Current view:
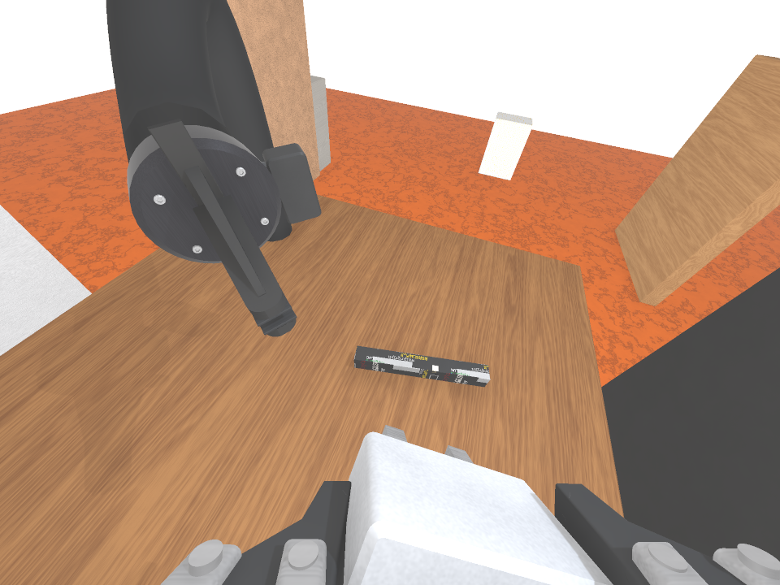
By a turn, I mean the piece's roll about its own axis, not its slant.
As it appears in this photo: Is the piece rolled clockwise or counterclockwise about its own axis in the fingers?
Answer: clockwise

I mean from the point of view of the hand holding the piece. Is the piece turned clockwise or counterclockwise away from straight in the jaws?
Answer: clockwise
